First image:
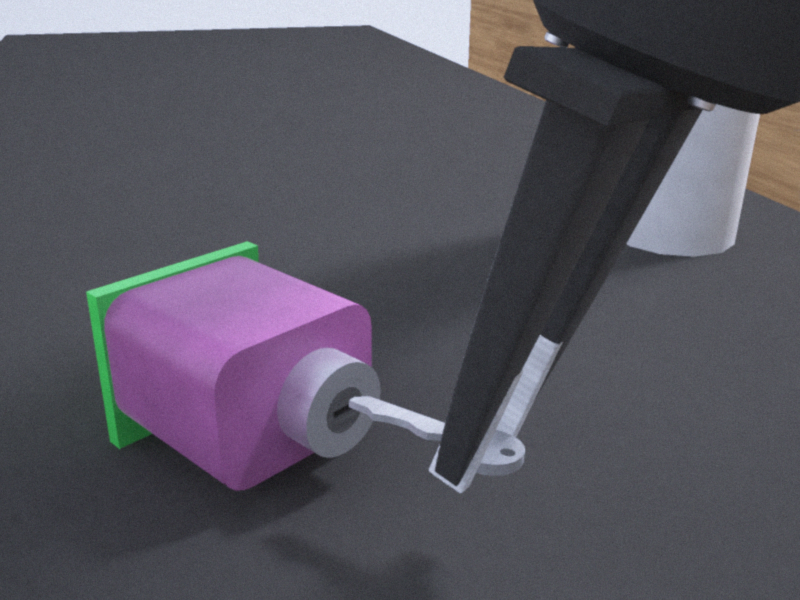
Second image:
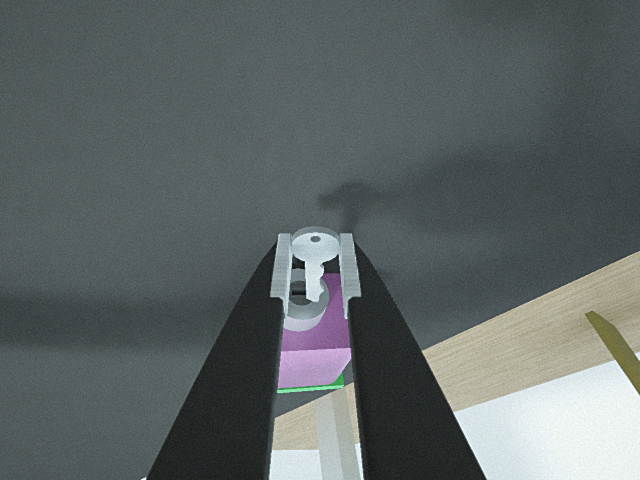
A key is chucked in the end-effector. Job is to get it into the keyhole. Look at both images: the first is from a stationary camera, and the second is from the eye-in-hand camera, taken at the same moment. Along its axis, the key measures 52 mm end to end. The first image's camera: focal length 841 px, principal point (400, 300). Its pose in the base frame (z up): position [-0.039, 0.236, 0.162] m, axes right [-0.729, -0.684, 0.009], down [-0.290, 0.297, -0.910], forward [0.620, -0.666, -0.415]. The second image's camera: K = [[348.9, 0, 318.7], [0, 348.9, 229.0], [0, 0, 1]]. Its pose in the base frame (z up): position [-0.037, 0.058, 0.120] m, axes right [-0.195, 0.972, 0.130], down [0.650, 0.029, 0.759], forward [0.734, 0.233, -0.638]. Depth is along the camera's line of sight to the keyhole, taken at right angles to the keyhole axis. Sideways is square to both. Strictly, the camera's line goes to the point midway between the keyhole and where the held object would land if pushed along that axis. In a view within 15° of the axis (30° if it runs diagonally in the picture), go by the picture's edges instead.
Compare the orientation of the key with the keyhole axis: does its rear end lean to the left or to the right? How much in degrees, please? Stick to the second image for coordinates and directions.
Left, 10°
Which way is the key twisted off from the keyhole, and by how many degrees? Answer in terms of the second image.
Clockwise, 7°
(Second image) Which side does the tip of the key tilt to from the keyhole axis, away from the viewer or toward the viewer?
Away
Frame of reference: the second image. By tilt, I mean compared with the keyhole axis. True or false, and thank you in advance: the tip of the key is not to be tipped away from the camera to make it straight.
True
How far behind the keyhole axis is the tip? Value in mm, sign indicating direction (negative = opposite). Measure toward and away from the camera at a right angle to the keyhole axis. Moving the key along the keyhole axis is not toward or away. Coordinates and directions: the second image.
-6.0
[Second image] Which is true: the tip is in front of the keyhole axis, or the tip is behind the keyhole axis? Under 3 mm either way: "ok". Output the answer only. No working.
In front
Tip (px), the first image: (351, 401)
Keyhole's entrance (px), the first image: (344, 410)
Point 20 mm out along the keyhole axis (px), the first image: (394, 436)
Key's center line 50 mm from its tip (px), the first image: (514, 460)
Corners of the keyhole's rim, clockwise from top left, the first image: (333, 412), (355, 400), (356, 407), (333, 419)
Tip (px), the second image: (315, 299)
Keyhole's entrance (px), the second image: (300, 292)
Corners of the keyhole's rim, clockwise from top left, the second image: (291, 290), (309, 290), (309, 294), (292, 295)
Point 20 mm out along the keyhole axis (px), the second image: (307, 270)
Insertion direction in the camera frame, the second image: [-0.20, 0.65, 0.73]
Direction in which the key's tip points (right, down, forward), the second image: [-0.01, 0.65, 0.76]
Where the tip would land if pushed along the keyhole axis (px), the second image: (312, 307)
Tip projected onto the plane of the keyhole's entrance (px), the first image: (331, 391)
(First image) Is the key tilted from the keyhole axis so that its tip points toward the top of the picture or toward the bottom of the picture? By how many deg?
Down, 7°
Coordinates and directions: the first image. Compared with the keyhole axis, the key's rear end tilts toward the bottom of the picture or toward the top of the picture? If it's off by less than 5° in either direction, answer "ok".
Up
